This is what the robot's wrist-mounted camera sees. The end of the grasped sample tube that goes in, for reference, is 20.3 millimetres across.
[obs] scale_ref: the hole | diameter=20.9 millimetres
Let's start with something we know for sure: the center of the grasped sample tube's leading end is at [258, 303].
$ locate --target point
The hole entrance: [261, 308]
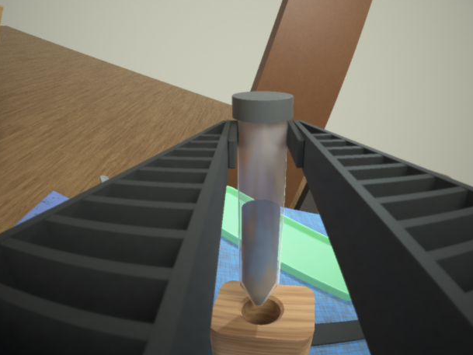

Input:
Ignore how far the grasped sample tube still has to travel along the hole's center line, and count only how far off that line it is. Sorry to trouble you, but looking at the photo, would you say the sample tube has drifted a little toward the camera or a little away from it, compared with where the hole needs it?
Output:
away
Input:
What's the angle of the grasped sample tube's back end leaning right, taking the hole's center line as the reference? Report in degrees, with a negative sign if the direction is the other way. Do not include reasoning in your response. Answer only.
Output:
0.0
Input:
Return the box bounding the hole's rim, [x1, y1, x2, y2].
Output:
[241, 295, 280, 322]
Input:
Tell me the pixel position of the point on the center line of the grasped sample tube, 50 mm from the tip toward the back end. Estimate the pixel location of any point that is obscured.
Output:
[260, 230]
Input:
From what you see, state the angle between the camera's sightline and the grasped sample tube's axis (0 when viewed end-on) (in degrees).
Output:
42.7 degrees
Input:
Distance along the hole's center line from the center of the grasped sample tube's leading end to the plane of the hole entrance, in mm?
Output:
1.2 mm
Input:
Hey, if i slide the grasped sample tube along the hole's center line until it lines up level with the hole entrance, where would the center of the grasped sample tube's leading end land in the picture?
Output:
[258, 304]
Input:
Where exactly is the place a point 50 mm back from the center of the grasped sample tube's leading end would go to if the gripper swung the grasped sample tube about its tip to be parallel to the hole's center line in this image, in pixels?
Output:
[260, 230]
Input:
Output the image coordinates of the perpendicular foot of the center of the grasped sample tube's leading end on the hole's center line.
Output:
[261, 307]
